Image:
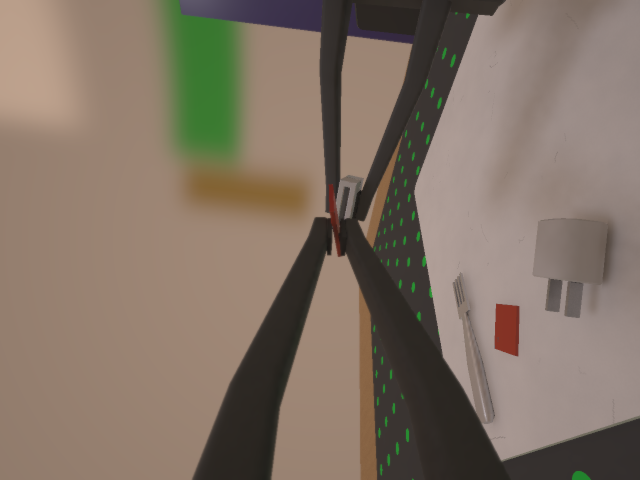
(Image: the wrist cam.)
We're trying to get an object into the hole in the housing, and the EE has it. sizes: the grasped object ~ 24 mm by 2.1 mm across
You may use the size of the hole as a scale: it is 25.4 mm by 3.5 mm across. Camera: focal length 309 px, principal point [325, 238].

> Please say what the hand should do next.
Tilt the object's tail end 16° to the left and 12° toward the top of the picture, pivoting on its leading end. Roll it 18° clockwise, as seen from its tail end. Shift the object 1.4 mm to the left and 7.3 mm toward the bottom of the picture. Then guide it straight in.
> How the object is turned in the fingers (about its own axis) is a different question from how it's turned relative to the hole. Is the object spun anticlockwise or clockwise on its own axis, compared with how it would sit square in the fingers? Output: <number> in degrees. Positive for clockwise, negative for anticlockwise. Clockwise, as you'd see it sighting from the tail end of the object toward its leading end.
-13
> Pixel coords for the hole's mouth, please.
[343, 207]
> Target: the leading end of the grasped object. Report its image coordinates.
[334, 205]
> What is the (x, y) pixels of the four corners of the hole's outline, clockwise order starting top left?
[344, 186], [350, 187], [342, 226], [337, 225]
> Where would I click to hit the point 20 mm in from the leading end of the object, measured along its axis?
[335, 222]
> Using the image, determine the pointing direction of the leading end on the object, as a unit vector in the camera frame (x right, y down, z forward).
[0.00, -0.51, 0.86]
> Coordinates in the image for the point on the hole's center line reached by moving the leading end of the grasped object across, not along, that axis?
[331, 218]
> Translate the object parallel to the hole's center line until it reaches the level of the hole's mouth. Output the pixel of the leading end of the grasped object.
[345, 195]
